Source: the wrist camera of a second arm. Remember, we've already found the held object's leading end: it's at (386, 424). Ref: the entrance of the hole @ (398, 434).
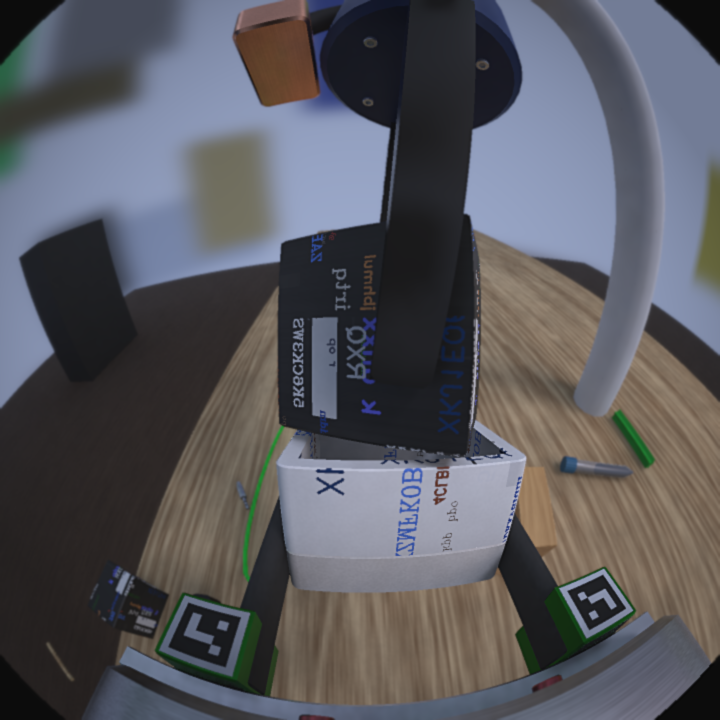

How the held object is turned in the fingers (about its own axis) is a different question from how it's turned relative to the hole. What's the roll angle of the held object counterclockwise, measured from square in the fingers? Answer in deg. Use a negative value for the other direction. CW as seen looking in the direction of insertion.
-26

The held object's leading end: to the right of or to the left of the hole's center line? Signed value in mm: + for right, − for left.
-4

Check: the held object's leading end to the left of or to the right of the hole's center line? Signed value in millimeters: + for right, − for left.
-4

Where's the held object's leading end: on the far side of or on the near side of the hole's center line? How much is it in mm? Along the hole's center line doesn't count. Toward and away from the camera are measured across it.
Near side, 1 mm

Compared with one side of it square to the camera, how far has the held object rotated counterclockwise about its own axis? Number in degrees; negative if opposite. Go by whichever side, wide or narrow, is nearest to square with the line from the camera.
-20

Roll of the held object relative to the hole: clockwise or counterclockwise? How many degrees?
Clockwise, 26°

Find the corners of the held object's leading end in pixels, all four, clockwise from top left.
(283, 426), (342, 404), (473, 418), (461, 457)

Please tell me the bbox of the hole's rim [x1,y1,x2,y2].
[298, 416, 506, 458]

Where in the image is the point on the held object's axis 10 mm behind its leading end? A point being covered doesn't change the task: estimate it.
(387, 390)

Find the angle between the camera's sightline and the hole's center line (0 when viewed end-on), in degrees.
71°

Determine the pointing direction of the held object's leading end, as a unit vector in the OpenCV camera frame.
[-0.01, 1.00, 0.07]

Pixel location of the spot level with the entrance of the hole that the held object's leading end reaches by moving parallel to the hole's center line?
(385, 435)

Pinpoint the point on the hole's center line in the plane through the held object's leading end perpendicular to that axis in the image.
(398, 423)

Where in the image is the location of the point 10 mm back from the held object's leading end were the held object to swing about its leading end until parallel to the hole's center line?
(387, 390)

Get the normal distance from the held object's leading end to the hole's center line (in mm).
4 mm
